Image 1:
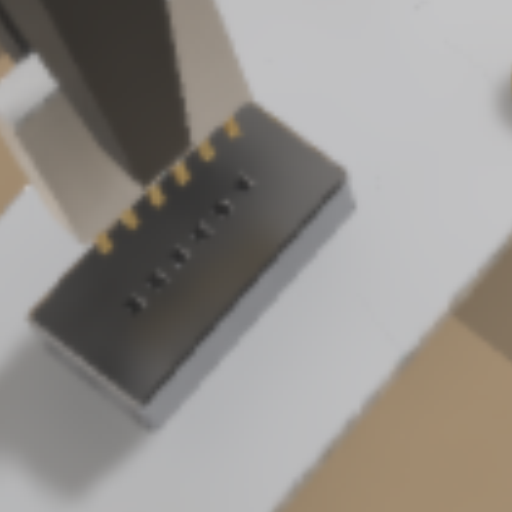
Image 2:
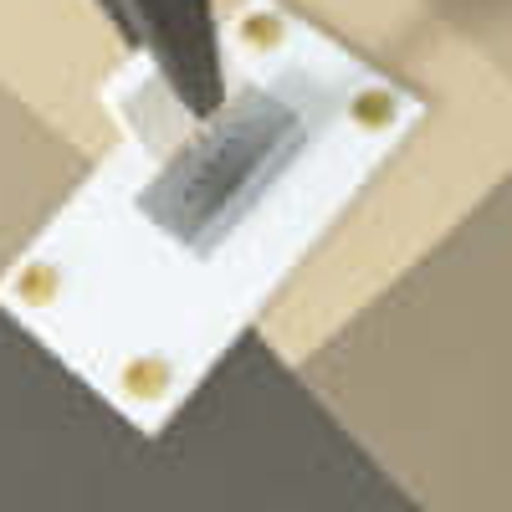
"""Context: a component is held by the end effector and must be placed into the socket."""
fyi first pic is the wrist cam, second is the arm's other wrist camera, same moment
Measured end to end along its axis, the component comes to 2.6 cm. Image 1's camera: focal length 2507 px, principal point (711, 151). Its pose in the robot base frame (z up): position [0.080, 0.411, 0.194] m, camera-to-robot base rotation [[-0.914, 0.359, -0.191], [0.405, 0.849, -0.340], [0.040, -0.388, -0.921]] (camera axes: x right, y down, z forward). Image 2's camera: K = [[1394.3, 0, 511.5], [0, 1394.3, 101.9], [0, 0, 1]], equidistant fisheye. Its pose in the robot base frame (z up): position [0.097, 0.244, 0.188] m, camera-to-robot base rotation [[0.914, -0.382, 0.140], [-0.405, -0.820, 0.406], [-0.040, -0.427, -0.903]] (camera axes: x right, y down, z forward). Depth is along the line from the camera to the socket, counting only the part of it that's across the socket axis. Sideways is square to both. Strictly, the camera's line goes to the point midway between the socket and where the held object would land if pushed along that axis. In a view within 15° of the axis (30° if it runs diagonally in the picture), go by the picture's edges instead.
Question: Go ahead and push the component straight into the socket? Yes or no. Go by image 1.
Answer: No. Swing the component's upper end 2° to the near side, pivoting on its tip. Twist it 6° counterclockwise, as seen from its upper end. Move the component 0.7 mm to the near side. Then guide it straight in.
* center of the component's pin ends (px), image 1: (170, 189)
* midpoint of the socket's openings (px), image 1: (189, 244)
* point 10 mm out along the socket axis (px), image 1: (168, 196)
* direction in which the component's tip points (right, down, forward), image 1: [0.00, 0.41, 0.91]
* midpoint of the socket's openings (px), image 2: (216, 159)
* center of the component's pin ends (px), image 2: (200, 137)
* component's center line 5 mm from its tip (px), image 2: (192, 123)
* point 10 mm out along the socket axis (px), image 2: (199, 131)
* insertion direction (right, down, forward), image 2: [0.04, 0.43, 0.90]
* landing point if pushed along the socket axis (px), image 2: (216, 164)
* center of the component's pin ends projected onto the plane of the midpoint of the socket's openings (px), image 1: (189, 235)
